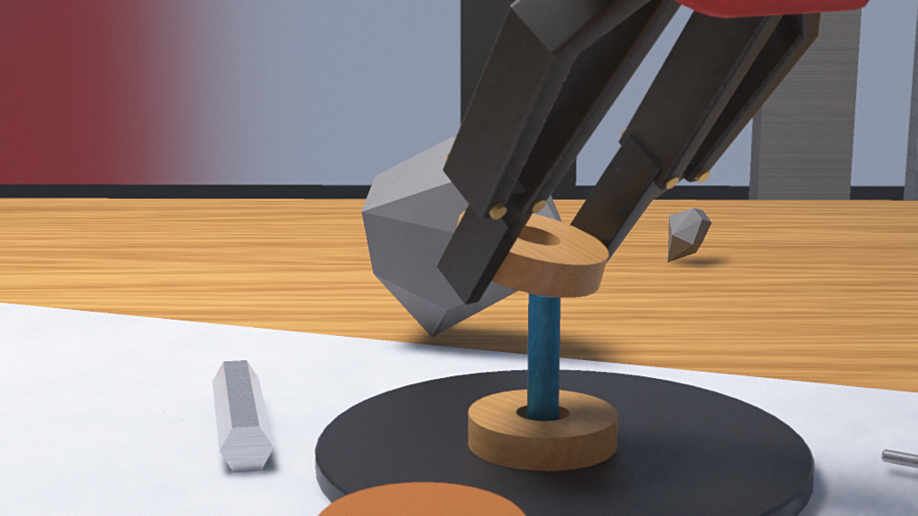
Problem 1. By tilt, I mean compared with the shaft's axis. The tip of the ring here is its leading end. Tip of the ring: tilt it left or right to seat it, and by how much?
Right by 13°
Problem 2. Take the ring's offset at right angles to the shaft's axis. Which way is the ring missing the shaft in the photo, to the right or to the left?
It's missing it to the left.
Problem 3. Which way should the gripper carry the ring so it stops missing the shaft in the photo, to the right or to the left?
It should carry it to the right.
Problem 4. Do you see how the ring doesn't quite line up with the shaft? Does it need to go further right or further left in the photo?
It needs to go further right.
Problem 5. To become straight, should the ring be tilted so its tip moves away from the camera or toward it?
It should be tilted so its tip moves toward the camera.
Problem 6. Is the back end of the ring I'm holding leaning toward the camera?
Yes.
